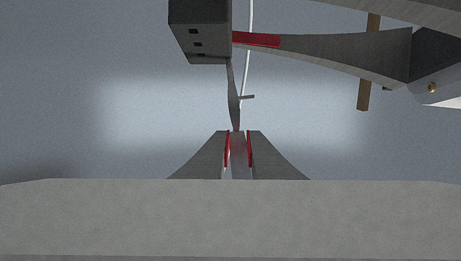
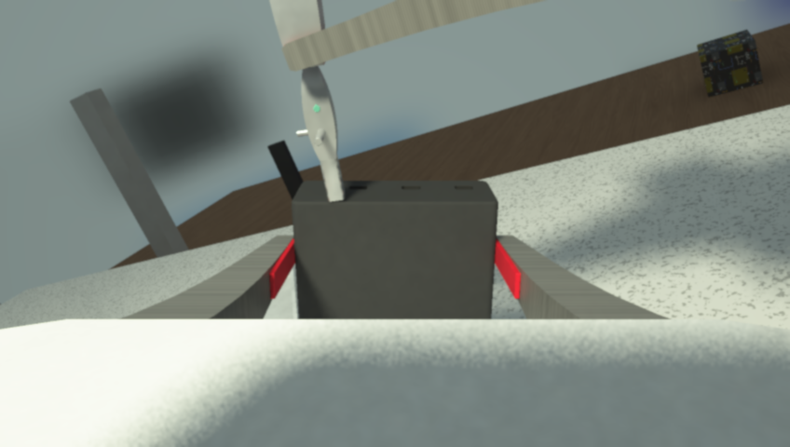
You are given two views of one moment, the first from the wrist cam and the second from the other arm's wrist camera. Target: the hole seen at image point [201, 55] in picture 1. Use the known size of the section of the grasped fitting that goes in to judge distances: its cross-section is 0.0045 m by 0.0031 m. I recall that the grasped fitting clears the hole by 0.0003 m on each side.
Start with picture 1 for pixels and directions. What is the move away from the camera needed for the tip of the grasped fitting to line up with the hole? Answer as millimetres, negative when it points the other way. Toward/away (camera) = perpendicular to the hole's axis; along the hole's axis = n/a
-4
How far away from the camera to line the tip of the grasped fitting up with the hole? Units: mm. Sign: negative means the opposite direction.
-4
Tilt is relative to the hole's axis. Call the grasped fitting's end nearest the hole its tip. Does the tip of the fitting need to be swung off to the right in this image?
Yes.
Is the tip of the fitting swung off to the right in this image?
No.
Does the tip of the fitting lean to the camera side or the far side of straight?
It leans to the camera side, by 8°.
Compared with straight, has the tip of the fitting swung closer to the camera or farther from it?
closer
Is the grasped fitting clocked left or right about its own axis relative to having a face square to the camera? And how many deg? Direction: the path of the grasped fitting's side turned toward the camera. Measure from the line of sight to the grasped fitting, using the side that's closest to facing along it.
Unclear from this view: probably between 28 degrees left and 22 degrees right. A closer look or another angle would help.
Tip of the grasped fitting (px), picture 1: (228, 59)
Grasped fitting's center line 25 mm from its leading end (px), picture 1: (234, 111)
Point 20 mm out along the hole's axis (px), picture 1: (200, 97)
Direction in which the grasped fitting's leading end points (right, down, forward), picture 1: [-0.11, -0.99, -0.07]
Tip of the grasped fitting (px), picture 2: (336, 198)
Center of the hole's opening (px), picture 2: (358, 187)
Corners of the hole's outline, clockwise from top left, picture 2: (349, 185), (367, 185), (366, 189), (348, 189)
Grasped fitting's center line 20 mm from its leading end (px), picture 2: (322, 125)
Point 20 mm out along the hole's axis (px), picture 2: (356, 116)
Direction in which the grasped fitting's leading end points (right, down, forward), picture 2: [0.14, 0.89, 0.43]
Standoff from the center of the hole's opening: 1 mm
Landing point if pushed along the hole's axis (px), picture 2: (336, 200)
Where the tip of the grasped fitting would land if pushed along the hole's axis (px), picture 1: (228, 58)
